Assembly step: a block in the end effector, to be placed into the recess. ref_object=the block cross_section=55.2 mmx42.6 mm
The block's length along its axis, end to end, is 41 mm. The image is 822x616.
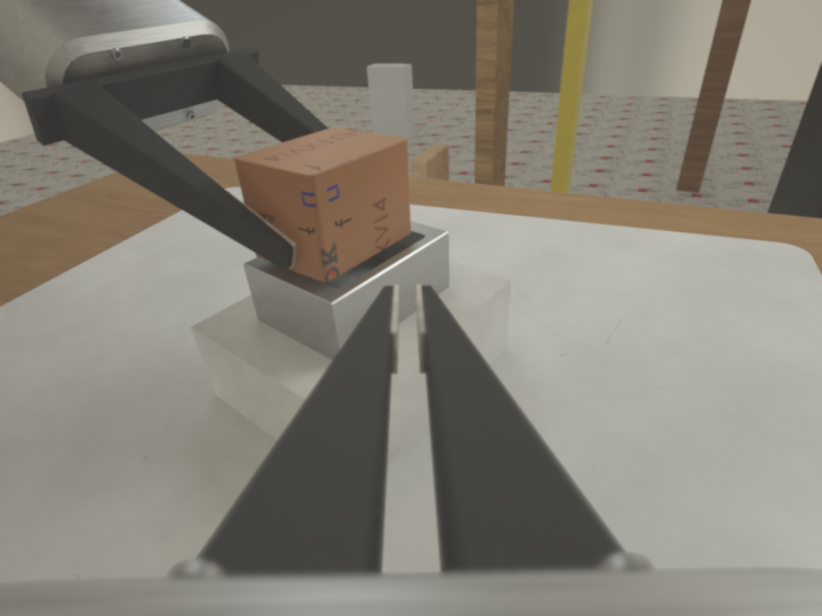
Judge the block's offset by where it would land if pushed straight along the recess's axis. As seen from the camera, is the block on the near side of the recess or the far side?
near
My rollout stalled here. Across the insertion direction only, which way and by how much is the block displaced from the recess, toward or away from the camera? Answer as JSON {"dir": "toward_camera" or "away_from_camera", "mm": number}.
{"dir": "toward_camera", "mm": 2}
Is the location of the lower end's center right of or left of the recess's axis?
left
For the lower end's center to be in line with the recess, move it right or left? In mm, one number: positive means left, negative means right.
-6
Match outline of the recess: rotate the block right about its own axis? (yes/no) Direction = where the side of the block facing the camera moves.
no
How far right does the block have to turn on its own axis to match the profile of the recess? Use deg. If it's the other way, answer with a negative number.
-2.7
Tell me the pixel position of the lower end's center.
[336, 243]
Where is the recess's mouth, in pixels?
[349, 247]
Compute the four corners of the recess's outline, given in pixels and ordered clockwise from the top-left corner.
[267, 259], [358, 215], [428, 235], [338, 289]
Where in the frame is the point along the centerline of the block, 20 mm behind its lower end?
[330, 199]
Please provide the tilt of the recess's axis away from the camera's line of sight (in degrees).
63.9
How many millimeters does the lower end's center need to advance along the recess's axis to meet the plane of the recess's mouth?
3 mm
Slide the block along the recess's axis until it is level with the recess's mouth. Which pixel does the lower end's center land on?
[337, 251]
